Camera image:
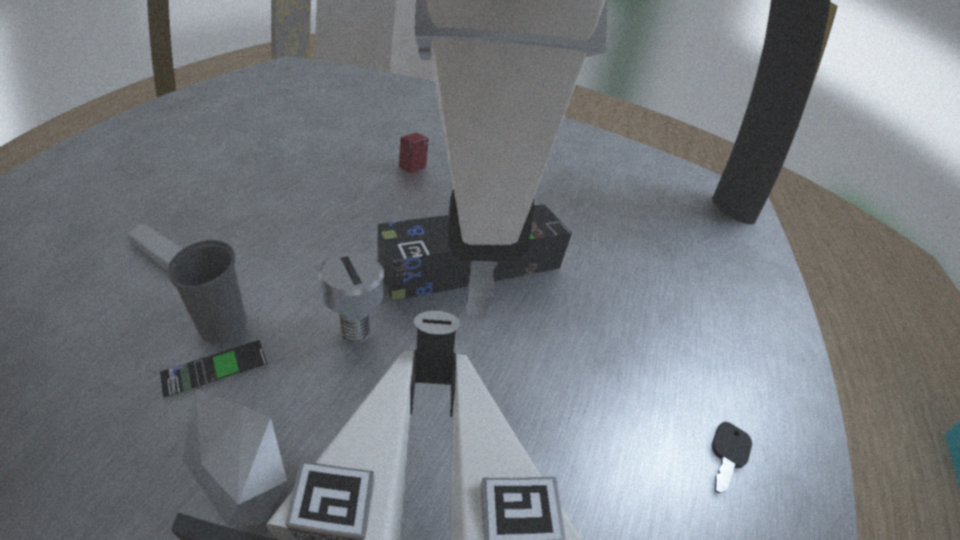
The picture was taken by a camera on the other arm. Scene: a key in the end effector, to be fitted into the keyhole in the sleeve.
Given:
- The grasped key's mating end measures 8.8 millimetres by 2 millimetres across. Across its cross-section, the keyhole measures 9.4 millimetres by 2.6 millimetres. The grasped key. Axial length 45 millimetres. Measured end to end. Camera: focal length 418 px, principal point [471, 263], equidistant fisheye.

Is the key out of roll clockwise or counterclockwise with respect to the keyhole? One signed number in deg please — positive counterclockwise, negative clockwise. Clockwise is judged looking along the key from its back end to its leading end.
5
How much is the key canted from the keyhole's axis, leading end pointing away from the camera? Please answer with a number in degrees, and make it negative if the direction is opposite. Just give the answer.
0
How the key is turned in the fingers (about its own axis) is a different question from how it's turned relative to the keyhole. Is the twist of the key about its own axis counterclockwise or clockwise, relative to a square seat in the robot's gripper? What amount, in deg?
Counterclockwise, 1°
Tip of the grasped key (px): [478, 318]
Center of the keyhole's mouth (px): [437, 322]
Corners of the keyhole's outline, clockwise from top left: [422, 318], [451, 321], [451, 325], [422, 323]
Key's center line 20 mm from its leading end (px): [485, 261]
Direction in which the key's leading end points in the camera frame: [-0.10, 0.92, 0.37]
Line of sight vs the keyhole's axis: 60°
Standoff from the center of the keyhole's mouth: 2.3 mm
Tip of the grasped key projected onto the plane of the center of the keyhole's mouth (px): [478, 325]
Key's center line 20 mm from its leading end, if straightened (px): [485, 261]
